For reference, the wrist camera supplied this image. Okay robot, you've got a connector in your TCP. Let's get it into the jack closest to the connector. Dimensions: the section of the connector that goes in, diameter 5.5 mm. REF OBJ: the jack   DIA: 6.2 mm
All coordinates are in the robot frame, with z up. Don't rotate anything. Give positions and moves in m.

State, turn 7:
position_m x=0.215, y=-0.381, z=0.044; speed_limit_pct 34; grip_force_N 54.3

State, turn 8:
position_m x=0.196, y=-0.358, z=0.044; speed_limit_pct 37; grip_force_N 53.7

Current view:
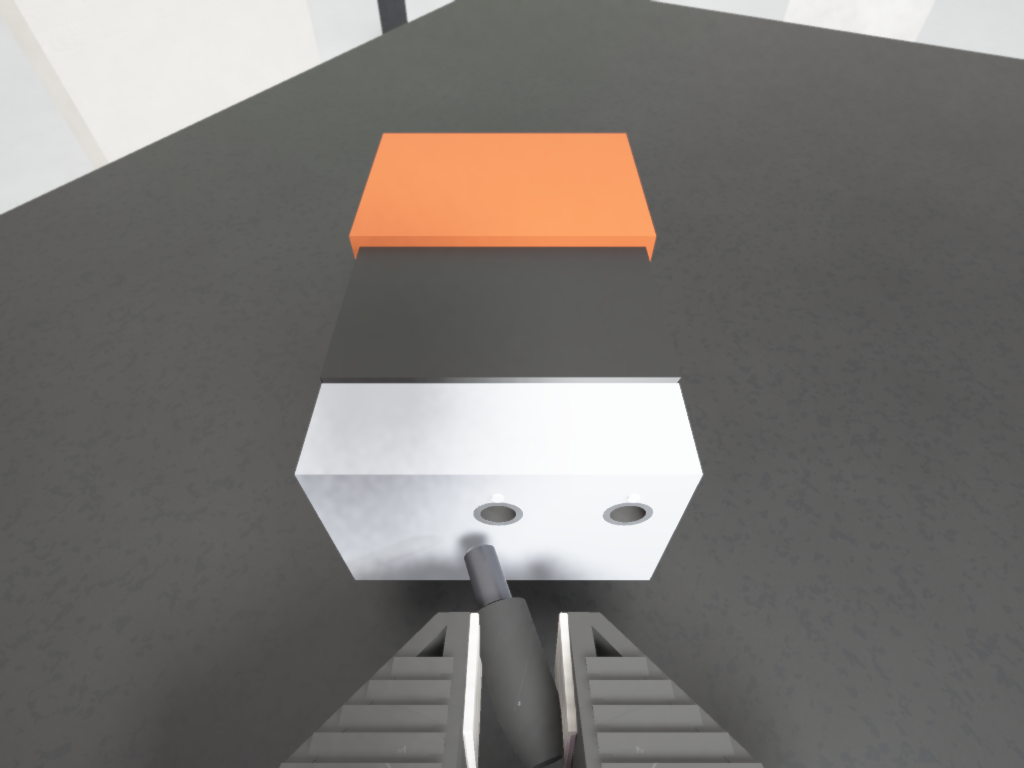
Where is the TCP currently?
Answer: x=0.196, y=-0.358, z=0.044
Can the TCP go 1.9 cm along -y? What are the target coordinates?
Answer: x=0.196, y=-0.377, z=0.044
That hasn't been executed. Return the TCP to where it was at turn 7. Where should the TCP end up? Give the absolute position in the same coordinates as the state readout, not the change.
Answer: x=0.215, y=-0.381, z=0.044
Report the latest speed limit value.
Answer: 37%
